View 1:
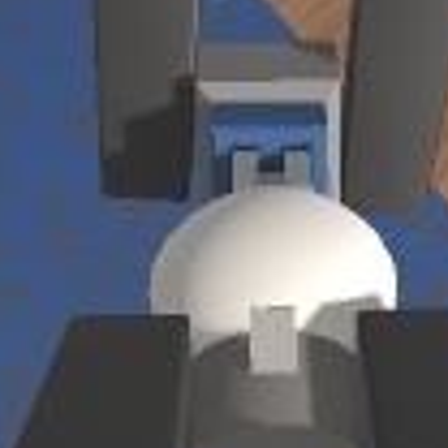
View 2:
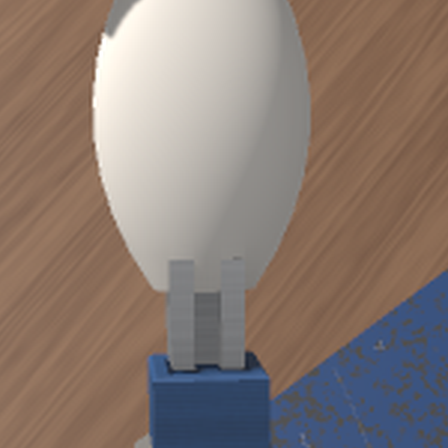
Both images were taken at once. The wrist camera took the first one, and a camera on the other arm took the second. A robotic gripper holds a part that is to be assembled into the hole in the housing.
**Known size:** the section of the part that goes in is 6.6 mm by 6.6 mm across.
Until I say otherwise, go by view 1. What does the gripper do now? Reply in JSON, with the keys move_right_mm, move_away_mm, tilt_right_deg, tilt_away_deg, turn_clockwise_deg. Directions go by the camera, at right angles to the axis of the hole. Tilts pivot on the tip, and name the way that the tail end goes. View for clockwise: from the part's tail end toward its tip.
{"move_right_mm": -0.1, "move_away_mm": 0.0, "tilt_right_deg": 0, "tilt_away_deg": 0, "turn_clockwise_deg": 0}
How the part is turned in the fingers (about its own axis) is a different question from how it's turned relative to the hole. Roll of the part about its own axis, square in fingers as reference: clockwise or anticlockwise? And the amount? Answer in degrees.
0.0°
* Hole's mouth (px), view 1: (270, 183)
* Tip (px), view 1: (271, 184)
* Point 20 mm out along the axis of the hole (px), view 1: (272, 271)
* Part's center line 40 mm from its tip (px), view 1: (274, 386)
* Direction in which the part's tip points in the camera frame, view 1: [-0.02, -0.37, 0.93]
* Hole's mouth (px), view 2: (206, 363)
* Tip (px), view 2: (205, 362)
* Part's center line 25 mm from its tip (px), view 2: (202, 81)
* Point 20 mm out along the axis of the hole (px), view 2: (203, 142)
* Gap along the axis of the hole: 0.2 mm
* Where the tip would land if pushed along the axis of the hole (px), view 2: (205, 363)
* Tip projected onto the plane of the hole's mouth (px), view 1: (271, 183)
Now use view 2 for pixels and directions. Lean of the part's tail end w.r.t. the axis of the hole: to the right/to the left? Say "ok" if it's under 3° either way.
ok
